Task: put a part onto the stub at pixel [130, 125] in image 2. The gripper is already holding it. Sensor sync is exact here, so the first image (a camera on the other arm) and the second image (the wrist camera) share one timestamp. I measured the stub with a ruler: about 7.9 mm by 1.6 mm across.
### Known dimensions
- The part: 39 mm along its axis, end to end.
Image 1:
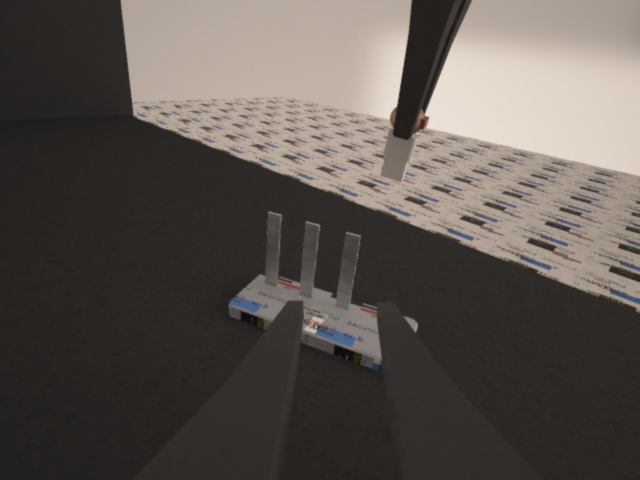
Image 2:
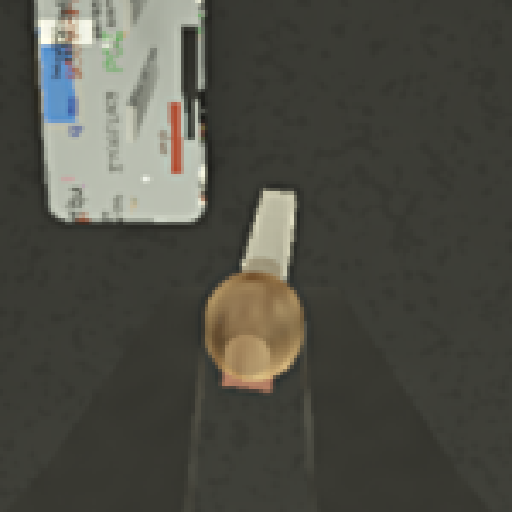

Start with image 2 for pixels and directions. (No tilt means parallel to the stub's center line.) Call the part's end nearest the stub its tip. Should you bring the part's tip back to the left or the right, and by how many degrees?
The left, 6°
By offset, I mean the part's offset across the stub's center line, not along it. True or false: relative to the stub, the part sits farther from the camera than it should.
True
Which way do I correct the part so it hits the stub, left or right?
left
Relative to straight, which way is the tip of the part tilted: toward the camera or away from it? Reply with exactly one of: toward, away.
toward
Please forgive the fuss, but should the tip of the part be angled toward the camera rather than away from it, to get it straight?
No
